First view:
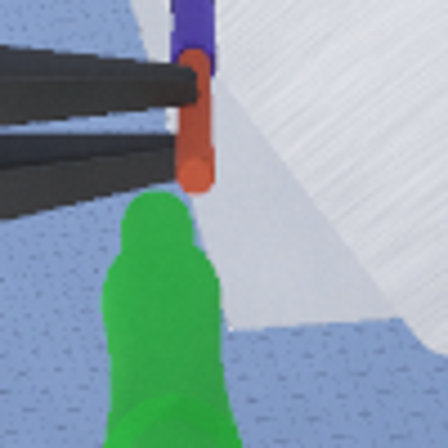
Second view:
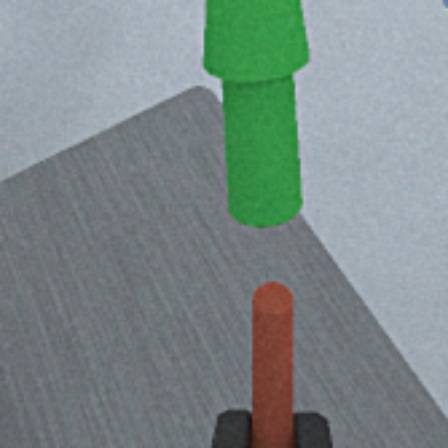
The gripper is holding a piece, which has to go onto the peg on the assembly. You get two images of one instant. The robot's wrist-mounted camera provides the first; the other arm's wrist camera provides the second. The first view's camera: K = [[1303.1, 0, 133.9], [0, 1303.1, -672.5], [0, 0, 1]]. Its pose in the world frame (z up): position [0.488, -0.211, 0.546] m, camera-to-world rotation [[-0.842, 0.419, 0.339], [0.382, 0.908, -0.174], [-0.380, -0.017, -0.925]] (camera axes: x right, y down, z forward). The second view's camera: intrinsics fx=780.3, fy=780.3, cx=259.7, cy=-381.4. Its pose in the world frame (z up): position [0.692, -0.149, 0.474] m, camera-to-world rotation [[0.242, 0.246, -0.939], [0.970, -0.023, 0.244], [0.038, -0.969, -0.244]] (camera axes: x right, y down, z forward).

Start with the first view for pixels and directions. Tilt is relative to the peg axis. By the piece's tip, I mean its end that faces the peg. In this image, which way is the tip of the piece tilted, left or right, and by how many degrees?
Left, 3.0 degrees
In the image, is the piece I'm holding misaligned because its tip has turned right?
No
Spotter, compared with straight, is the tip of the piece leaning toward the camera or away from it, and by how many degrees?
Away from the camera, 5.0°
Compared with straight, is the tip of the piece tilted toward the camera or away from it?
The tip is tilted 5.0° away from the camera.
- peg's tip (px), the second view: [273, 294]
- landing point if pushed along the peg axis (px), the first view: [158, 172]
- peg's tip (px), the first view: [195, 176]
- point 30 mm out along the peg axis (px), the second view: [274, 82]
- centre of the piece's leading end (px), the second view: [265, 206]
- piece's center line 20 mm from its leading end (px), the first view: [161, 302]
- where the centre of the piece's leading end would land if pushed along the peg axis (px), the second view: [264, 324]
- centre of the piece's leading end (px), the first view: [156, 229]
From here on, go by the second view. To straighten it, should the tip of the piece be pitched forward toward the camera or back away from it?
The tip should be pitched back away from the camera.
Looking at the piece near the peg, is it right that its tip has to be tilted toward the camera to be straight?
No
